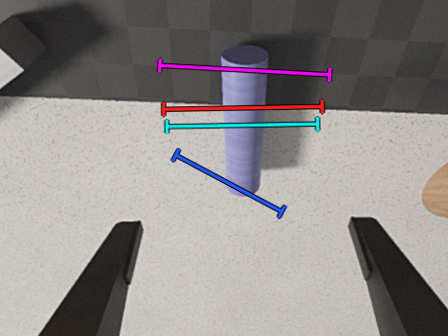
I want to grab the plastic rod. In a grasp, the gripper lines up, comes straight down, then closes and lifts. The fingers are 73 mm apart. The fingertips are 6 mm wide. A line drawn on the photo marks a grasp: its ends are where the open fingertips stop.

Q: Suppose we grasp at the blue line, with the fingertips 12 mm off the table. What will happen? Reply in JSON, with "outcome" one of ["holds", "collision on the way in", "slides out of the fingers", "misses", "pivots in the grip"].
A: {"outcome": "slides out of the fingers"}
